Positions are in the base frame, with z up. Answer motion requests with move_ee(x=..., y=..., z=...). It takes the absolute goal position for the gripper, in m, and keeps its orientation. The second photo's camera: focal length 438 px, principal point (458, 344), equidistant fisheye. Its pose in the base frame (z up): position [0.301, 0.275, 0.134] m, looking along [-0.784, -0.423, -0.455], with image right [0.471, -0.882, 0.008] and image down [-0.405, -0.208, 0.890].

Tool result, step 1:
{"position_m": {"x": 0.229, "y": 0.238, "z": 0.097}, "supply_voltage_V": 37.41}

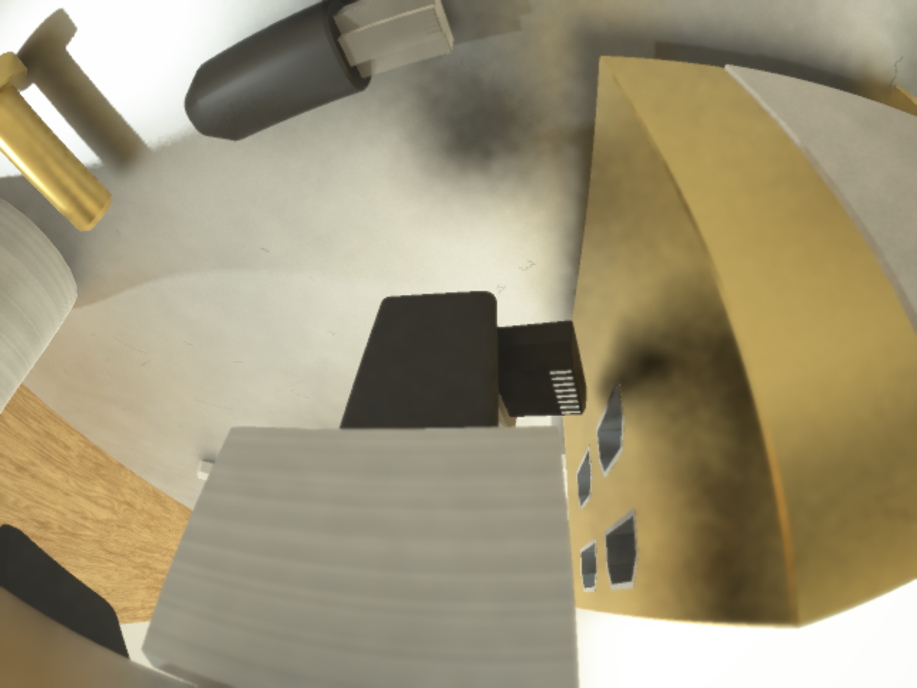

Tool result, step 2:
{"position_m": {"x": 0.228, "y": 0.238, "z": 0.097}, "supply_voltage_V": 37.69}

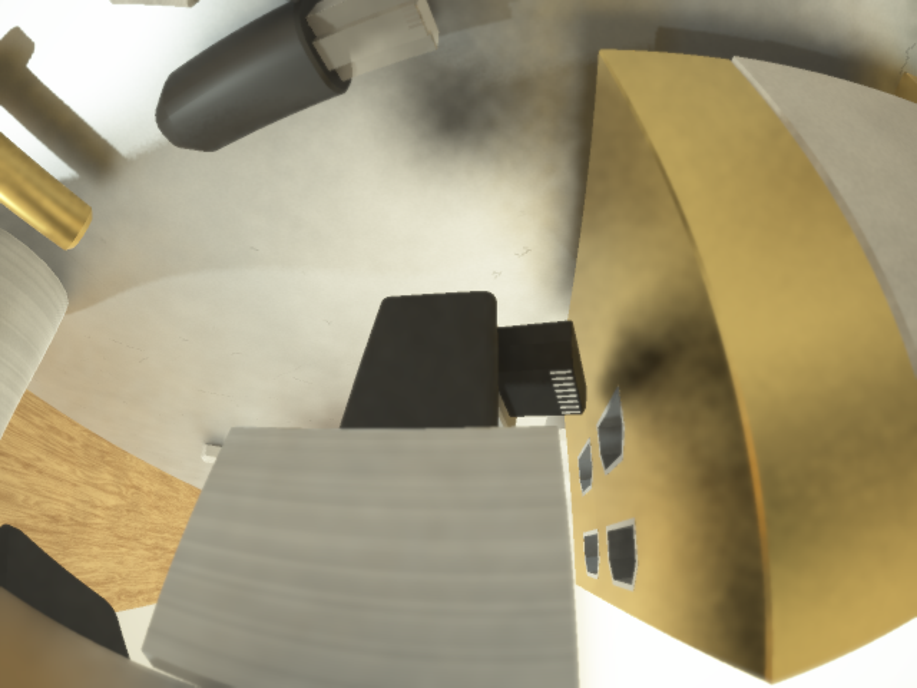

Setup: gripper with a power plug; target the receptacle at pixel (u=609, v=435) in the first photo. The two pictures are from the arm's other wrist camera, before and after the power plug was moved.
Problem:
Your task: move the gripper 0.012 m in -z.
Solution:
move_ee(x=0.228, y=0.238, z=0.085)
